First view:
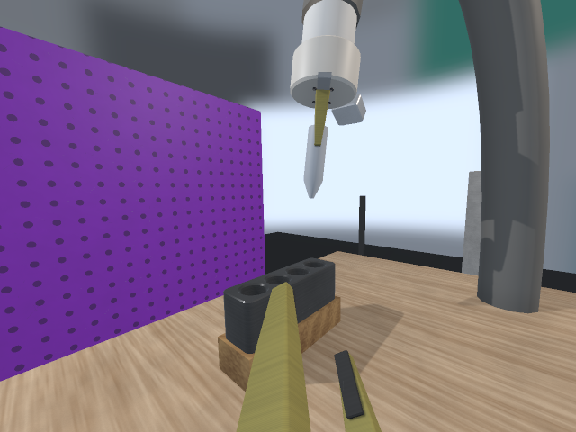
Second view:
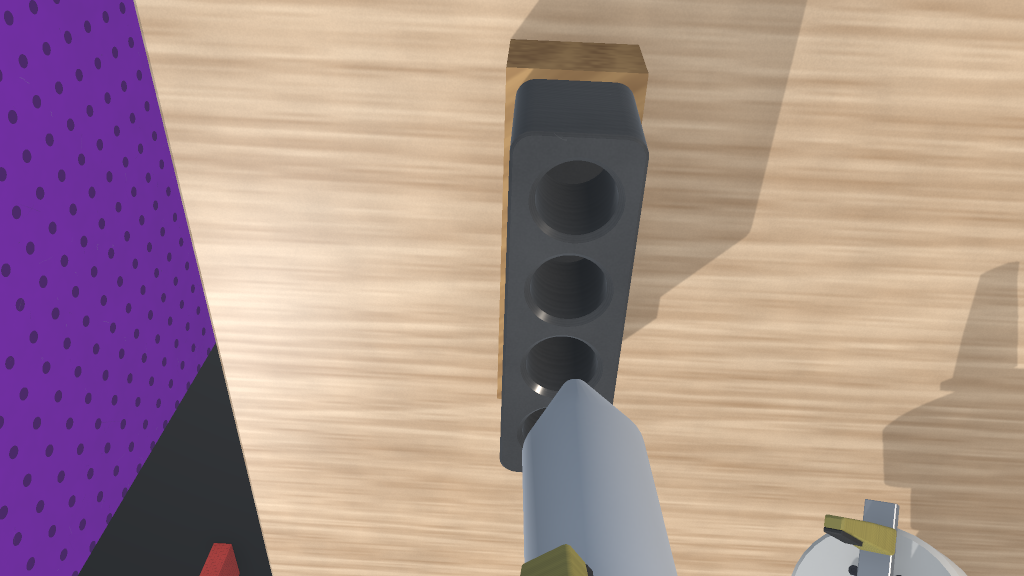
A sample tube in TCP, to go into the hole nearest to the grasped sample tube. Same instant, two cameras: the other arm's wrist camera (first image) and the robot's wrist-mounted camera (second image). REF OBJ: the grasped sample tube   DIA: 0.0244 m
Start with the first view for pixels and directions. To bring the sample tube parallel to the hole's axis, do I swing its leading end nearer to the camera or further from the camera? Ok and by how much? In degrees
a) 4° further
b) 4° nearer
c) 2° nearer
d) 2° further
a

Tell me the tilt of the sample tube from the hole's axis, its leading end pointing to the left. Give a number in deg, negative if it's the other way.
6

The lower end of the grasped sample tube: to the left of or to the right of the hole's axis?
Left

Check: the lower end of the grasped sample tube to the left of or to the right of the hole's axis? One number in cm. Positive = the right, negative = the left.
-0.4
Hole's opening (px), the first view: (314, 263)
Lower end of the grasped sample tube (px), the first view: (311, 198)
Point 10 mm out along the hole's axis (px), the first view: (314, 256)
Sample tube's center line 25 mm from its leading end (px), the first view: (313, 178)
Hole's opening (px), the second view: (576, 201)
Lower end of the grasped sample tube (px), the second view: (574, 390)
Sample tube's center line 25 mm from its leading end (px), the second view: (584, 464)
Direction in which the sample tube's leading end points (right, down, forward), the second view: [0.00, -0.46, 0.89]
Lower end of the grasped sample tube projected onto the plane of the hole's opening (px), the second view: (567, 207)
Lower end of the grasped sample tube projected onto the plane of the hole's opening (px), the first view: (311, 263)
